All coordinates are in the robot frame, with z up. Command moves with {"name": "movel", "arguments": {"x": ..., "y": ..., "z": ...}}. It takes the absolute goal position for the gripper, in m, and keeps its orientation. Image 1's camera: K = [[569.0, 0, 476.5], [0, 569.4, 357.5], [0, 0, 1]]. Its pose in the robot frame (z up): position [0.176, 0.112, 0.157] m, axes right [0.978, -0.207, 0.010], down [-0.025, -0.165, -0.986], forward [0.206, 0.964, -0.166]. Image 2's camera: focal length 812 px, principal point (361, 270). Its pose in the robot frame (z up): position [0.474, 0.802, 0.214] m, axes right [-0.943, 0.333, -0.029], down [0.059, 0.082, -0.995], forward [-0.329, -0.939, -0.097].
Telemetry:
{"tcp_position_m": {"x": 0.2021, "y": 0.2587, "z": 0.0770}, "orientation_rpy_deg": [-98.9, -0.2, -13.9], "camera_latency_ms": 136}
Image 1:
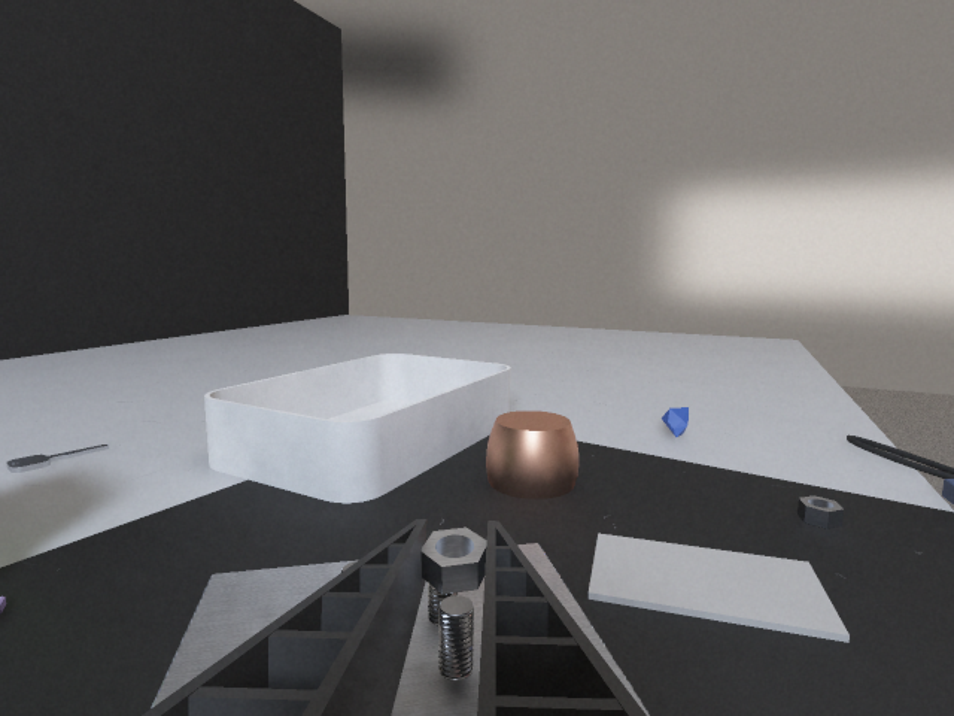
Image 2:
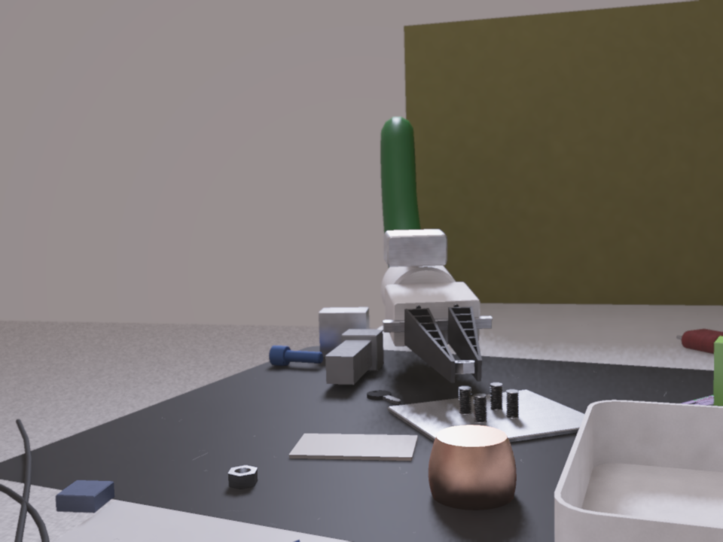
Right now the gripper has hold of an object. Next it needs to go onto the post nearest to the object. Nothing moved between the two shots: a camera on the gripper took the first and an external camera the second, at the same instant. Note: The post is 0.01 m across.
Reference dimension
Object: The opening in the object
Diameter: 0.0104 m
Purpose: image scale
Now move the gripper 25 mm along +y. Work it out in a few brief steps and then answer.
Now at {"x": 0.2021, "y": 0.2587, "z": 0.0770}
Move by {"x": 0.0000, "y": 0.0250, "z": 0.0000}
x: 0.2021 + 0.0000 = 0.2021
y: 0.2587 + 0.0250 = 0.2837
z: 0.0770 + 0.0000 = 0.0770
Answer: {"name": "movel", "arguments": {"x": 0.2021, "y": 0.2837, "z": 0.0770}}
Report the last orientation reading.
[-98.9, -0.2, -13.9]
